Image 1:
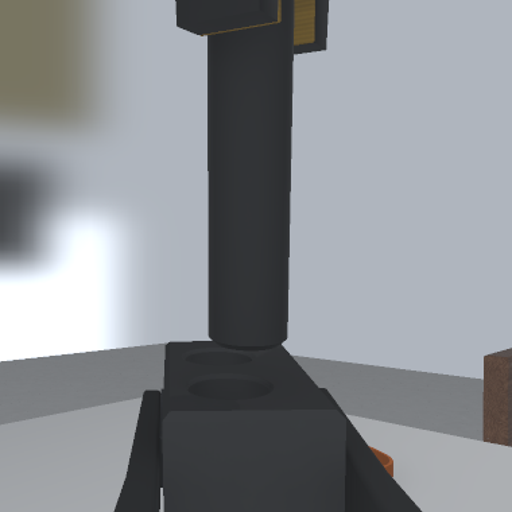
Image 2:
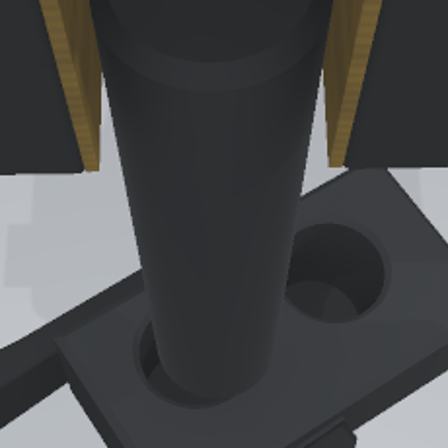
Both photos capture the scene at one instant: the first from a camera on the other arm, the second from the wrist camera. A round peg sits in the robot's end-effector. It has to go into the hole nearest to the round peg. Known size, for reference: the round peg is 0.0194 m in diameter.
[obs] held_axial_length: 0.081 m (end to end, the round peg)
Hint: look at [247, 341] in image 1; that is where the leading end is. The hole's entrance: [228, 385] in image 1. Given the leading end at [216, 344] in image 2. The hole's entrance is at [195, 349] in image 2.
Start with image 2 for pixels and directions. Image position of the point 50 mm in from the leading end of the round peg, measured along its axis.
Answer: [214, 183]
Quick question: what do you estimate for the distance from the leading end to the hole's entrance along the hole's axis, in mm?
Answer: 11 mm
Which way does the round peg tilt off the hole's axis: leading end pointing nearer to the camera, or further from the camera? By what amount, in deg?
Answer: further, 2°
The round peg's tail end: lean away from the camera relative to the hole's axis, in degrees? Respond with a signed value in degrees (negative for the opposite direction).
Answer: -2
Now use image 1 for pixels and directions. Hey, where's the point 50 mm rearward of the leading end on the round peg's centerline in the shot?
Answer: [249, 134]
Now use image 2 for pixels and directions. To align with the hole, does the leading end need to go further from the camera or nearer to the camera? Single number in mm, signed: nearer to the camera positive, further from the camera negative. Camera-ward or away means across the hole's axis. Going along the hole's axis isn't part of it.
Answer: -3
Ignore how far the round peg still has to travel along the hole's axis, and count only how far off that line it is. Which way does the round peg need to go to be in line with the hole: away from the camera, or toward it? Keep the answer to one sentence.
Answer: It needs to go away from the camera.
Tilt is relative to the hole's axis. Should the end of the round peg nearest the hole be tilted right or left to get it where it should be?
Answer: left
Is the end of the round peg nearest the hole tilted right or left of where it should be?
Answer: right
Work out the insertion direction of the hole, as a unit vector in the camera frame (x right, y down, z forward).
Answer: [-0.03, 0.31, 0.95]
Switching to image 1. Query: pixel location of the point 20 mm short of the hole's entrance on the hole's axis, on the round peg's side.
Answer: [228, 306]
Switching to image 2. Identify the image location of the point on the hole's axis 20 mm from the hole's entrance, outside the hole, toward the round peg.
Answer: [197, 301]
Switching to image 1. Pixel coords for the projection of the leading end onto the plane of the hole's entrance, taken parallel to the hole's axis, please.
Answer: [247, 384]
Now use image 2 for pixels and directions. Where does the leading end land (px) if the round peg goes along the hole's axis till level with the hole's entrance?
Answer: [213, 368]
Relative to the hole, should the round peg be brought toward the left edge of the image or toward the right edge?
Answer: It should be brought toward the left edge.
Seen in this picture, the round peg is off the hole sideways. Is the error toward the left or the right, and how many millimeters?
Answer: Toward the right, 4 mm
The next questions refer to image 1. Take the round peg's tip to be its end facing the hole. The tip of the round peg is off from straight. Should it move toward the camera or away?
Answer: toward
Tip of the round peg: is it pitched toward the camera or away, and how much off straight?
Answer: Away, 3°
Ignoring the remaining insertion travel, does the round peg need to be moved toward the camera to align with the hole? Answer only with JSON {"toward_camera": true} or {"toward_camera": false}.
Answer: {"toward_camera": true}
